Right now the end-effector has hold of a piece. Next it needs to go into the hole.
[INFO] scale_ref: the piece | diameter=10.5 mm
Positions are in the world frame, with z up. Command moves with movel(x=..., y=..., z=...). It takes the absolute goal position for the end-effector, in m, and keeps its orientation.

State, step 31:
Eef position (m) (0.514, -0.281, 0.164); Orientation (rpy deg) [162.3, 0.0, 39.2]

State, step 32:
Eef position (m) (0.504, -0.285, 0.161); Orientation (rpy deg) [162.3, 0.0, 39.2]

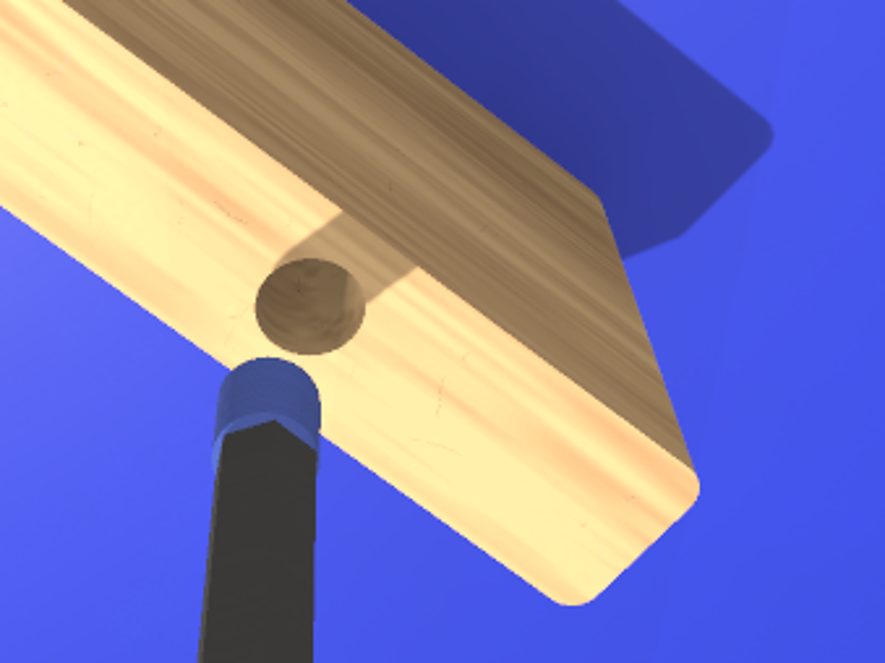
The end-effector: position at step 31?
(0.514, -0.281, 0.164)
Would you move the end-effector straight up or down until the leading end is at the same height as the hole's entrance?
movel(x=0.504, y=-0.285, z=0.145)
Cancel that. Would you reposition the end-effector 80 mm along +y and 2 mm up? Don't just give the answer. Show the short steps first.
Now at (0.504, -0.285, 0.161)
Move by (0.000, 0.080, 0.002)
x: 0.504 + 0.000 = 0.504
y: -0.285 + 0.080 = -0.205
z: 0.161 + 0.002 = 0.163
Final answer: movel(x=0.504, y=-0.205, z=0.163)
